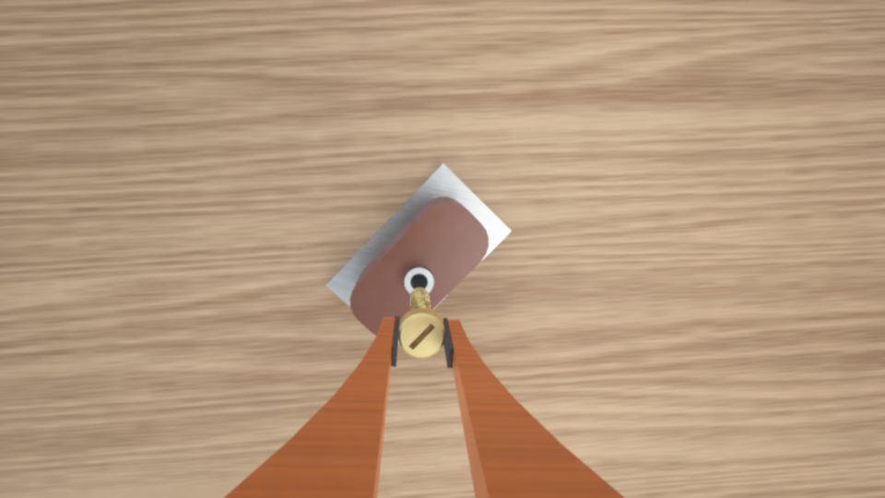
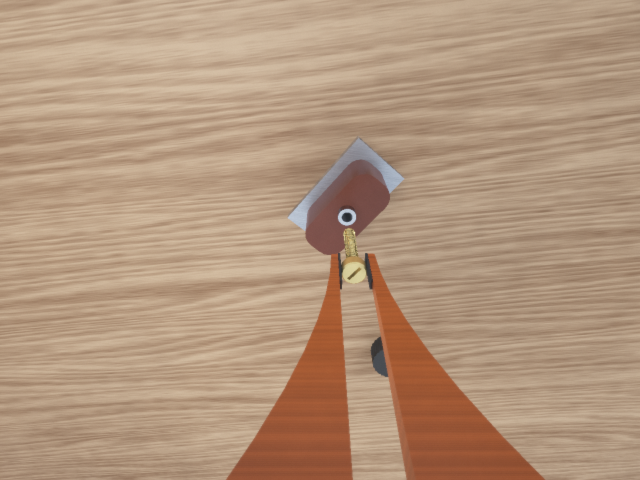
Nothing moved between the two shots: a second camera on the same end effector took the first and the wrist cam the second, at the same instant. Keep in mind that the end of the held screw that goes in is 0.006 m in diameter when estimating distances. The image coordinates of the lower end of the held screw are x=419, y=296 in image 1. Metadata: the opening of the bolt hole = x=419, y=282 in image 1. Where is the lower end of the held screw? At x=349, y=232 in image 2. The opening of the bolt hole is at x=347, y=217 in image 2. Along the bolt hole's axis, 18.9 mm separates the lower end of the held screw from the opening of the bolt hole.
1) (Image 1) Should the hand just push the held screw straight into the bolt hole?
Yes. It's lined up and straight, so push it straight in.
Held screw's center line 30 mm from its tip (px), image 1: x=421, y=326
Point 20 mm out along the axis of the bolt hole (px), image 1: x=419, y=297
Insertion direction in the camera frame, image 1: [-0.06, -0.17, 0.98]
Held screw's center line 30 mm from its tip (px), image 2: x=353, y=263
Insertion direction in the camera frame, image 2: [0.01, -0.48, 0.88]
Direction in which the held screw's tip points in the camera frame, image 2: [0.01, -0.49, 0.87]
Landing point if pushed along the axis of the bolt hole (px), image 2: x=347, y=217
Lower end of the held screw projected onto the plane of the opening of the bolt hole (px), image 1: x=419, y=282

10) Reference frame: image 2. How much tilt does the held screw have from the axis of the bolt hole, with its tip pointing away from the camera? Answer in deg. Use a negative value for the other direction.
0

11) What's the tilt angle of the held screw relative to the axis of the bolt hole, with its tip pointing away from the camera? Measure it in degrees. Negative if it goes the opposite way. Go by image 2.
0
